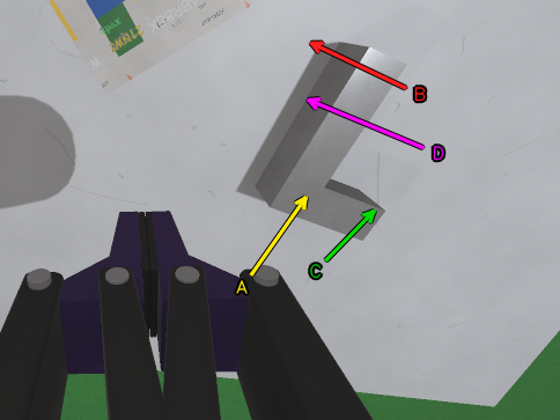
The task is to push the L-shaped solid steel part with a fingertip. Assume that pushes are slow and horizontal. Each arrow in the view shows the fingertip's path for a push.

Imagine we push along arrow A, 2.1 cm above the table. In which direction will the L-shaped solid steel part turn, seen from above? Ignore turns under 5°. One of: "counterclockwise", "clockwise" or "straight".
straight
